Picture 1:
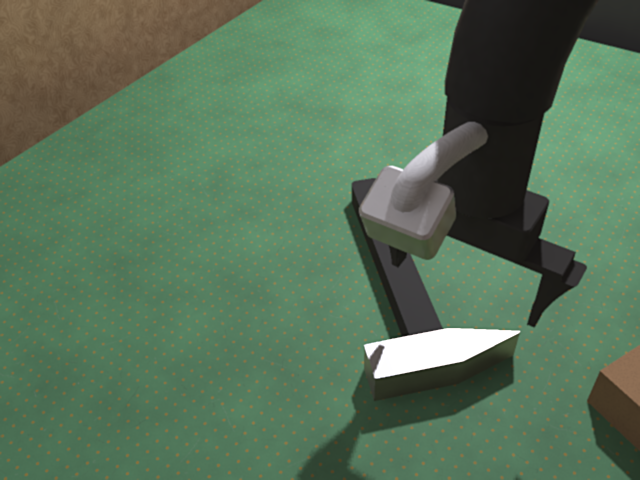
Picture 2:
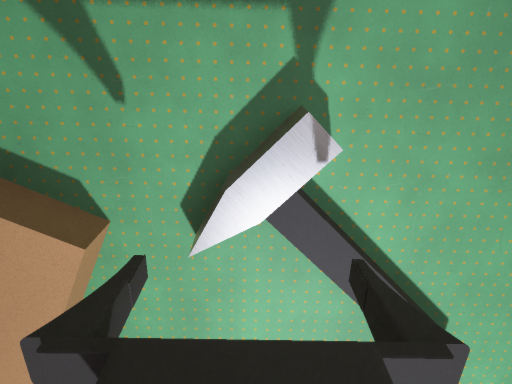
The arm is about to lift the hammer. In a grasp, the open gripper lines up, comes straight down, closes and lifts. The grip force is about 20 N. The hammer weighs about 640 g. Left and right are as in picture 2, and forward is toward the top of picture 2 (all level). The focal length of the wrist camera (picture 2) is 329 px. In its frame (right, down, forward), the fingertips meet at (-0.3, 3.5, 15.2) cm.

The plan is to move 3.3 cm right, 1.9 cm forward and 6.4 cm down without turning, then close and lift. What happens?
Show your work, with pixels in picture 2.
Open fingertips: (228, 180) and (378, 183)
Their height above the table: 1.2 cm
Way in: a finger hits the hammer at (225, 191).
Answer: A finger hits the hammer on the way in.

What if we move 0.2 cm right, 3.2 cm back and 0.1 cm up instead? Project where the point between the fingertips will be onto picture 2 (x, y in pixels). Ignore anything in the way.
(252, 323)

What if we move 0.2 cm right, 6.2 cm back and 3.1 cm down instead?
(254, 322)

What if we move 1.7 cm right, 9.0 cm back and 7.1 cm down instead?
(273, 313)

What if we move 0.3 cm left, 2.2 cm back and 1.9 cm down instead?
(243, 281)
